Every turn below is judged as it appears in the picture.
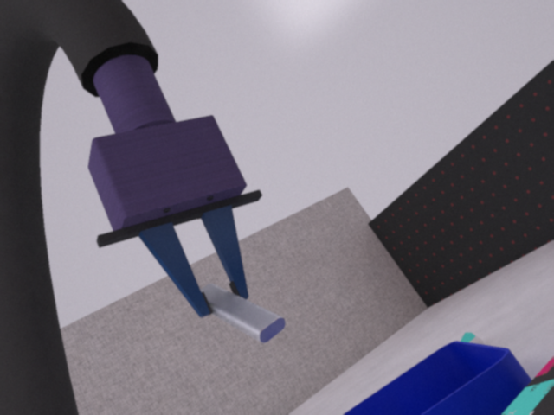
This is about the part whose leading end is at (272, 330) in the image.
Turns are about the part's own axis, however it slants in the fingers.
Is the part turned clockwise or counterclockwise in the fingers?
Counterclockwise
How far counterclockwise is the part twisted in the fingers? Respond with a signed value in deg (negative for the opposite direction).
+12
